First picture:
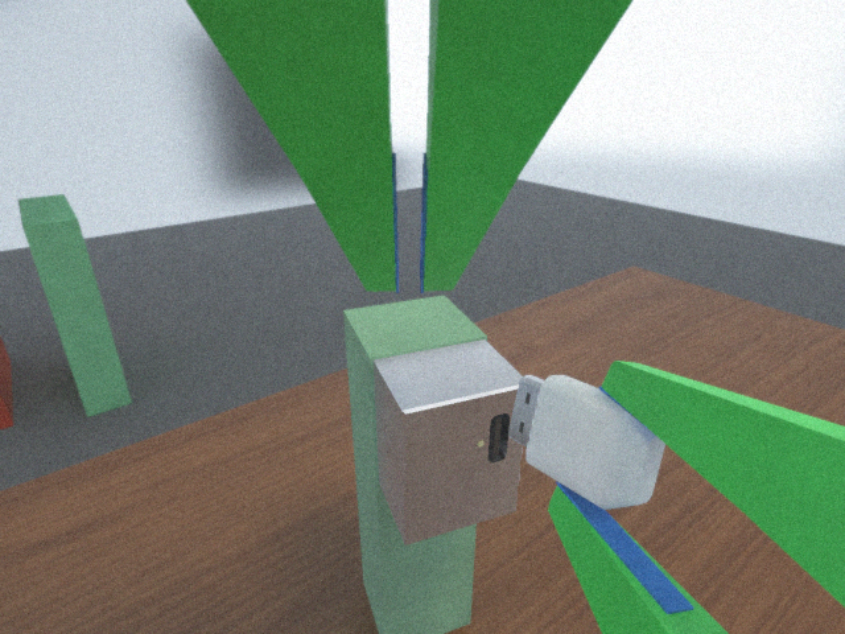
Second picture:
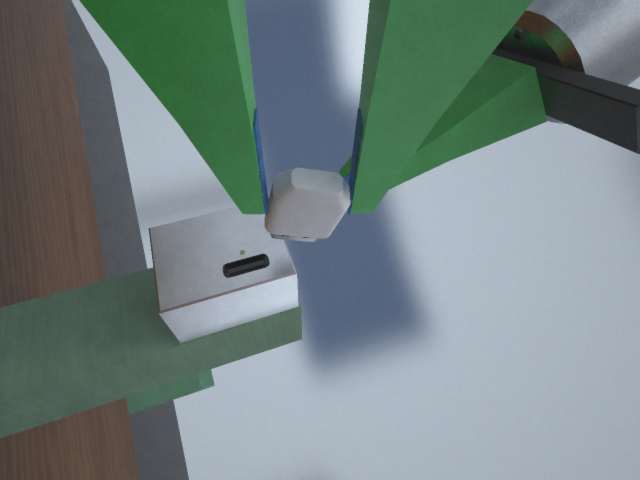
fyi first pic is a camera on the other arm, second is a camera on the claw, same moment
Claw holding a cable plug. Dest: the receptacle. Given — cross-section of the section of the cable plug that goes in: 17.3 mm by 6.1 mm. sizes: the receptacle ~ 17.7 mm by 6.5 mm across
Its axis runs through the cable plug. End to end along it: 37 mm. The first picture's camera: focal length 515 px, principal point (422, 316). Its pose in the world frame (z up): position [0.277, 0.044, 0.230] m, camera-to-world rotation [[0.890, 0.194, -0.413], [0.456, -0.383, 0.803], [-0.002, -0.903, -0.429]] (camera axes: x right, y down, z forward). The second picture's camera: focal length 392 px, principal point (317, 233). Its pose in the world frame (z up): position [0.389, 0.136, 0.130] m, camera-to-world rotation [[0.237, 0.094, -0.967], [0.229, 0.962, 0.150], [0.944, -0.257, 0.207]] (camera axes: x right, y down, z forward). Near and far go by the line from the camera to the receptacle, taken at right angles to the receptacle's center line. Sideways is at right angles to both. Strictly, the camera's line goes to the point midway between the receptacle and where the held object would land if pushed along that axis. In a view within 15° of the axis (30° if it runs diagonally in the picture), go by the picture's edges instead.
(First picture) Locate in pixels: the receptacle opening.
(498, 438)
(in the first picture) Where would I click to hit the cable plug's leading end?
(521, 406)
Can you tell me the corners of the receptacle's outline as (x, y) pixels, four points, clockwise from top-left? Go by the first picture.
(490, 416), (510, 412), (506, 459), (487, 464)
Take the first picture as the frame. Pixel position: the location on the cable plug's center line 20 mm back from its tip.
(583, 437)
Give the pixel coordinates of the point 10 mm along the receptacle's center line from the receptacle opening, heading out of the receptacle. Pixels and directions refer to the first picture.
(515, 460)
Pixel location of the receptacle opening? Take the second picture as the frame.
(246, 265)
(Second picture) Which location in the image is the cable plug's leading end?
(293, 232)
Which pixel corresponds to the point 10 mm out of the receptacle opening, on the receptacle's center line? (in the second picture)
(242, 251)
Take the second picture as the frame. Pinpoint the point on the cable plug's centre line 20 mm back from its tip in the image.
(305, 207)
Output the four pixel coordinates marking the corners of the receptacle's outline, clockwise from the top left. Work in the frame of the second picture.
(221, 264), (266, 252), (271, 266), (224, 279)
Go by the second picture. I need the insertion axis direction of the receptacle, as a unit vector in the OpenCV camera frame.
[-0.02, 0.58, 0.81]
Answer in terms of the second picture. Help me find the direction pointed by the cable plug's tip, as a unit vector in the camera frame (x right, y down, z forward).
[-0.24, 0.40, 0.89]
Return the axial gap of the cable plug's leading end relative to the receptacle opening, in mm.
11.5
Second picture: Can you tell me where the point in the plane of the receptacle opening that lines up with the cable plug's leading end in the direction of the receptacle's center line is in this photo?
(294, 250)
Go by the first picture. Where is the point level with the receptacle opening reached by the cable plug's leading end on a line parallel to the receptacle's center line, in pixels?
(500, 384)
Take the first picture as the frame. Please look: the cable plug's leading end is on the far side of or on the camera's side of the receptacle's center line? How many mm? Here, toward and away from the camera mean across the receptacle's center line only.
16.2 mm to the camera's side
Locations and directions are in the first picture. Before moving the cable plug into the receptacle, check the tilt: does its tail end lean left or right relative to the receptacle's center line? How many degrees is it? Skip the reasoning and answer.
16° right
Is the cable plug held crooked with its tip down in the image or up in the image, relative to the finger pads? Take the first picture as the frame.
Down
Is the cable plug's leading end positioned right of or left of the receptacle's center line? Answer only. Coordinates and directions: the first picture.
Right
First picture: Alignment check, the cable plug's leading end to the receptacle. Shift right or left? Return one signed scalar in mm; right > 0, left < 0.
-10.6
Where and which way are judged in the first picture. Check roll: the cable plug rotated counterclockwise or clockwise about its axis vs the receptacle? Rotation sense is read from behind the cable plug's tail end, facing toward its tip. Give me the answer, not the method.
Clockwise
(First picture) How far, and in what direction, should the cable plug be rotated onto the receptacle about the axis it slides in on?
17 degrees counterclockwise
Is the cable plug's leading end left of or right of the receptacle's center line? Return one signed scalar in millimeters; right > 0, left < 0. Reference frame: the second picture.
19.0
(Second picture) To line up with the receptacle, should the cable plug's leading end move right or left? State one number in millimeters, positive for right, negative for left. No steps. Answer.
-19.0
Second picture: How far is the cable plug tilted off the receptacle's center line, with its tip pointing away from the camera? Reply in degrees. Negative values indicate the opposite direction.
13
